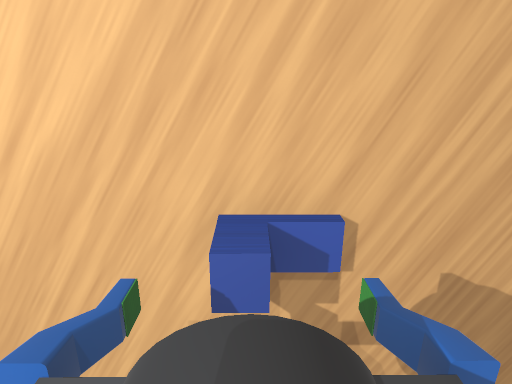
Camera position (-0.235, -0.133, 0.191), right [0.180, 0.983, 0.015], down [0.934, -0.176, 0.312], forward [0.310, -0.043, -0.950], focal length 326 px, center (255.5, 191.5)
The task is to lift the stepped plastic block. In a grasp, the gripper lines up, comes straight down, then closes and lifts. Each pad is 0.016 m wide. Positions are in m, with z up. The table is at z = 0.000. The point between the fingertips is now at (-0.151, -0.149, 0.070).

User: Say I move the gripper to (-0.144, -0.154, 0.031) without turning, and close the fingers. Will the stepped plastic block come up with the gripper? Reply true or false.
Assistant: true

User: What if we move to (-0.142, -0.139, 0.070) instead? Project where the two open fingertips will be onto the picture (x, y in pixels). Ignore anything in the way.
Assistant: (168, 306) and (385, 306)

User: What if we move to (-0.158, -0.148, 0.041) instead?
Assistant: (156, 247) and (343, 246)
